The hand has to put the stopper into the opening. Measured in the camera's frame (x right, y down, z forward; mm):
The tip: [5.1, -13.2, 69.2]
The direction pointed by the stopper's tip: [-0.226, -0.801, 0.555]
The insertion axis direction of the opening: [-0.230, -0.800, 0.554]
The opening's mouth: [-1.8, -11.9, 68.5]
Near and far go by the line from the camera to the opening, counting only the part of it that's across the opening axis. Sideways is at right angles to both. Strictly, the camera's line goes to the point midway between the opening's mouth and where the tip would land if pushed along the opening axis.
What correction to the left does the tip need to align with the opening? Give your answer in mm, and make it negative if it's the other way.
6.8
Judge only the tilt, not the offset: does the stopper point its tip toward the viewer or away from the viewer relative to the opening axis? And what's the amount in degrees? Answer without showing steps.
Away, 0.1°
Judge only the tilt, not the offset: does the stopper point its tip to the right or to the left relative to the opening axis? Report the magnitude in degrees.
Right, 0.2°
